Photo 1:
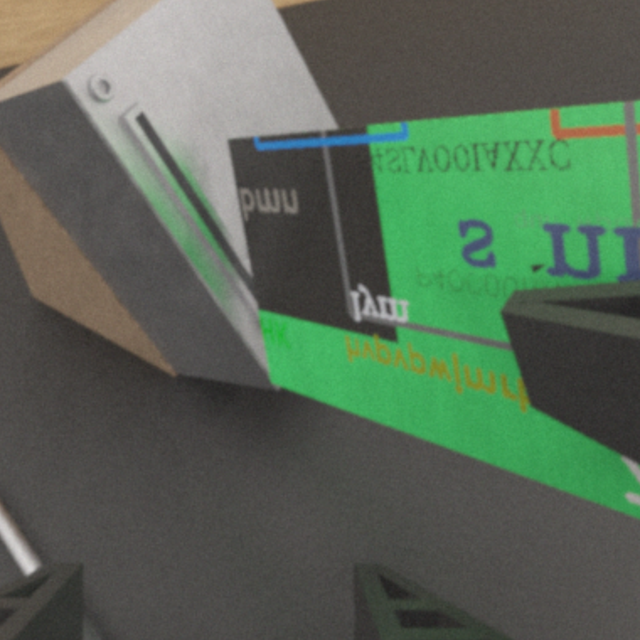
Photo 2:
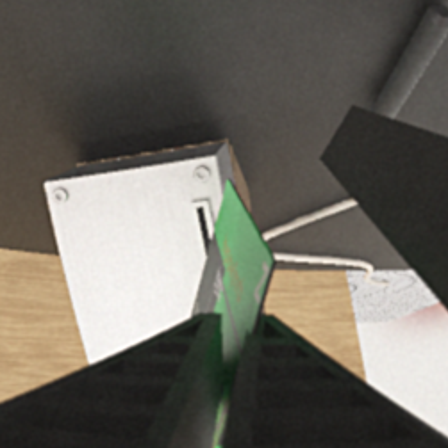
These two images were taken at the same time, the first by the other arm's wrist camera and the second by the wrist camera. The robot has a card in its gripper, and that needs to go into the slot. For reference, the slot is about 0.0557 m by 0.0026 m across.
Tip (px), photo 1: (250, 264)
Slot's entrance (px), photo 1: (211, 224)
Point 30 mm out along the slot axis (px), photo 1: (320, 218)
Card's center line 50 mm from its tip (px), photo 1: (431, 292)
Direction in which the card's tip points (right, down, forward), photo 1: [-0.57, -0.06, 0.82]
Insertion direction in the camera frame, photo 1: [-0.70, 0.03, 0.72]
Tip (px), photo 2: (206, 258)
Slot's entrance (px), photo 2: (216, 287)
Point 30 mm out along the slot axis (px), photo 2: (205, 322)
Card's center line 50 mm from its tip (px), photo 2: (220, 318)
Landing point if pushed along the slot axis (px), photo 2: (208, 255)
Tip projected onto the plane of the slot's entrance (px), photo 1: (238, 264)
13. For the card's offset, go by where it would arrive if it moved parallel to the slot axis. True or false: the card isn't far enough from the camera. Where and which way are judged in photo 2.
True
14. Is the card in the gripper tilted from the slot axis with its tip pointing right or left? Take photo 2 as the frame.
Left
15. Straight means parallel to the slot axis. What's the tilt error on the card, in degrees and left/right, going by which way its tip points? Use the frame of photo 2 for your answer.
10.0° left
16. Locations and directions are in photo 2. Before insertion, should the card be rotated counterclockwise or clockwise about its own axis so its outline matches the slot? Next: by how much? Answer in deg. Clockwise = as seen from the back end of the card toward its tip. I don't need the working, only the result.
Counterclockwise, 25.9°
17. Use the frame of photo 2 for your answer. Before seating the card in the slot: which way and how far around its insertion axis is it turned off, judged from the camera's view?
clockwise 25.9°
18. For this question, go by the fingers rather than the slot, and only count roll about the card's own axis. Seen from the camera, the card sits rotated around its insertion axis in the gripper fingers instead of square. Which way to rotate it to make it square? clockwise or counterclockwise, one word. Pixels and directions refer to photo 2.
counterclockwise
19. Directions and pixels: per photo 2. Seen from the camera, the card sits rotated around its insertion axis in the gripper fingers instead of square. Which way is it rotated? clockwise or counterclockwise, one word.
clockwise
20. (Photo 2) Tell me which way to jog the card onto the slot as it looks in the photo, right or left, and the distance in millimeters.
Right, 6.0 millimeters
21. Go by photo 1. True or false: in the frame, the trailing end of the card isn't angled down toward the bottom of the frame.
False
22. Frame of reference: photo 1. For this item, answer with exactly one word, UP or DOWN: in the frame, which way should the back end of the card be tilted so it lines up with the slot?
UP
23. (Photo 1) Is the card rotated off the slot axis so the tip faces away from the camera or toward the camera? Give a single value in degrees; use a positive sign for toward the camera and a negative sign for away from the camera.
-9.3
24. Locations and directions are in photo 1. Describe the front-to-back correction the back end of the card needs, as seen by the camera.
Leaning away from the camera
